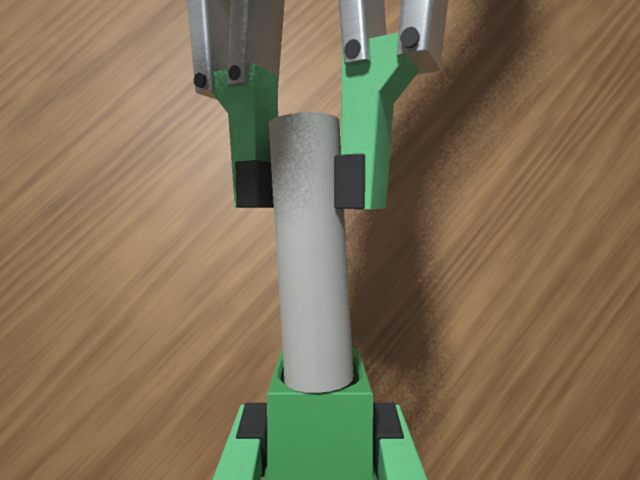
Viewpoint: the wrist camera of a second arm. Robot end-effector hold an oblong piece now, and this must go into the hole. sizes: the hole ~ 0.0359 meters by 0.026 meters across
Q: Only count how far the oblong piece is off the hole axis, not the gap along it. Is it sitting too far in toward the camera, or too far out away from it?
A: Too far in toward the camera
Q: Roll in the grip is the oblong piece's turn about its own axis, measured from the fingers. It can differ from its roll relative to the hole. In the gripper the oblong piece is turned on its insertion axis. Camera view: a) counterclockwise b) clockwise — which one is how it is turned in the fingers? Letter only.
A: a
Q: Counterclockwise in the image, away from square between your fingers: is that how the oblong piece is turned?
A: Yes
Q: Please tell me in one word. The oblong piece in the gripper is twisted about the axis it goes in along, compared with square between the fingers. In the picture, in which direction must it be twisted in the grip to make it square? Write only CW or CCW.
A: CW
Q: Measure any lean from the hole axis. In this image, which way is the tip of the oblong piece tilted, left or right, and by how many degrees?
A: Right, 3 degrees
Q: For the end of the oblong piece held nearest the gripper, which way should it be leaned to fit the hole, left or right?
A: right
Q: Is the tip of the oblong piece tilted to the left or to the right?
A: The tip is tilted to the right.
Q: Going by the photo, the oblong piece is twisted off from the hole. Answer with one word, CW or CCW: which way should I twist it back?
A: CCW
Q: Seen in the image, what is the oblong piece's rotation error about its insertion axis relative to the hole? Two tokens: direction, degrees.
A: clockwise 2
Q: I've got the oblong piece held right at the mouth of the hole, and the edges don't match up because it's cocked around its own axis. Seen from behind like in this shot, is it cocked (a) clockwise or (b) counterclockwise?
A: a
